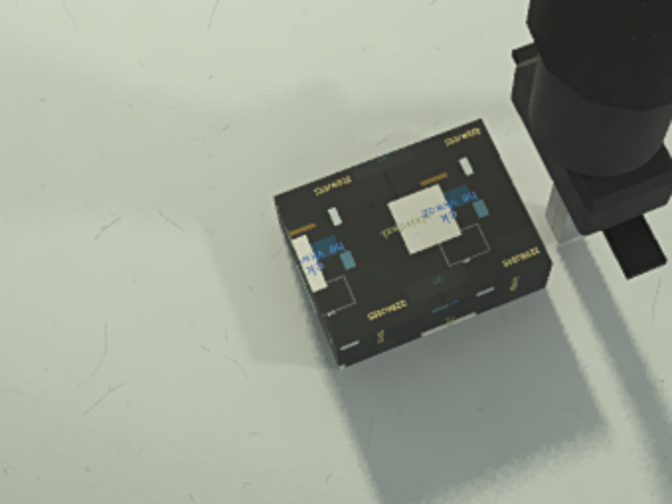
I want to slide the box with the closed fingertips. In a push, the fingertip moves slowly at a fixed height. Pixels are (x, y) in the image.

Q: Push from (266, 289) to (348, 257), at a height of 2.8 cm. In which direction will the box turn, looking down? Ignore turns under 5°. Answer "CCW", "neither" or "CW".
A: neither
